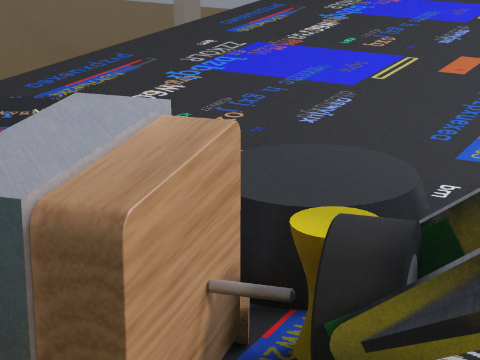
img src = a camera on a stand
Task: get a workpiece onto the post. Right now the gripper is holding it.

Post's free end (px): [294, 296]
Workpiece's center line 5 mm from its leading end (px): [348, 303]
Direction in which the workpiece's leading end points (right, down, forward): [-0.96, -0.09, 0.26]
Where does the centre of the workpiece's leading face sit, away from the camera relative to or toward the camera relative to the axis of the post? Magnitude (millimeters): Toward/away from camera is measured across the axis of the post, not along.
Away, 5 mm
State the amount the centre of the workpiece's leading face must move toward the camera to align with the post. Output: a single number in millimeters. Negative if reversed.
5
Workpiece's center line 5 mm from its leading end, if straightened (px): [348, 303]
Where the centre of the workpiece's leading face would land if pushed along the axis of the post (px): [298, 297]
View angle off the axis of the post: 78°
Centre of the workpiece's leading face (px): [329, 300]
